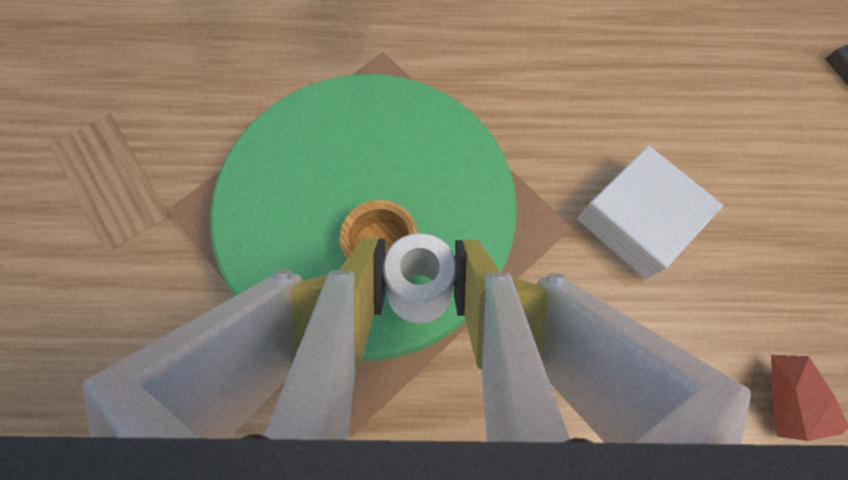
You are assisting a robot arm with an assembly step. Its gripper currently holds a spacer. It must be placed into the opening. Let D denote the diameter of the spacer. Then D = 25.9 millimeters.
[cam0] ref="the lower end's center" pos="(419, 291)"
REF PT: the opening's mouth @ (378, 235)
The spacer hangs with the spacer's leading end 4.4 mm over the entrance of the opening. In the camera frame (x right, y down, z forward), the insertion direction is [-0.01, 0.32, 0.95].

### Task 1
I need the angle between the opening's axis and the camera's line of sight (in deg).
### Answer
20

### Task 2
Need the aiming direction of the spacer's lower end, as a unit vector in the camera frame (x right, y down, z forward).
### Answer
[-0.01, 0.41, 0.91]

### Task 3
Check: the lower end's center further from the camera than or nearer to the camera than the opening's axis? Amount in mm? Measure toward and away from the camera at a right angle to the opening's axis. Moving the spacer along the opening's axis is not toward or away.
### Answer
28.0 mm nearer

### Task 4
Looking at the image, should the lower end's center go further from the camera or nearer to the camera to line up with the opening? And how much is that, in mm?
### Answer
28.0 mm further

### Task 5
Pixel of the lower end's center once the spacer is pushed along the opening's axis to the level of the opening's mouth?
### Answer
(419, 294)

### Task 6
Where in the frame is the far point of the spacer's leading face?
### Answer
(414, 262)

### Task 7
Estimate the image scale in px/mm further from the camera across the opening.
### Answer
2.2

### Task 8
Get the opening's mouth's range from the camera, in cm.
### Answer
20.7 cm

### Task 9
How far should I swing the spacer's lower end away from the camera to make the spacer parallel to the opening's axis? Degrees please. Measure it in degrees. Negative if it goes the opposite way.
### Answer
5

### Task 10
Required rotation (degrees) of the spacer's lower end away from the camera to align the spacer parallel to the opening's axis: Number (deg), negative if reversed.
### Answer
5
